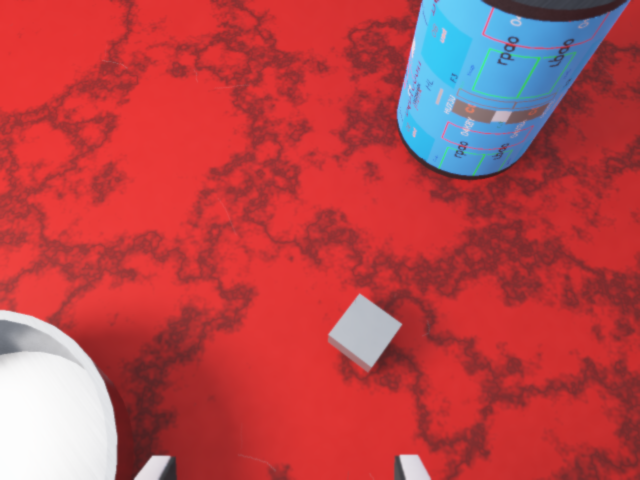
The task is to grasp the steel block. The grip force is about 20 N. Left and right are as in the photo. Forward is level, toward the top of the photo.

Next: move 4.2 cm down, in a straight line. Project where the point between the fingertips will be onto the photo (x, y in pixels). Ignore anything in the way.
(293, 469)

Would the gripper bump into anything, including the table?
No.

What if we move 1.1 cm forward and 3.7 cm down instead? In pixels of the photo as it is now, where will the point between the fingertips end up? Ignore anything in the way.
(293, 434)

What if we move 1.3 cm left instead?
(240, 476)

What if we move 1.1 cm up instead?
(282, 479)

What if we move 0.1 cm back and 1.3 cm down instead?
(288, 477)
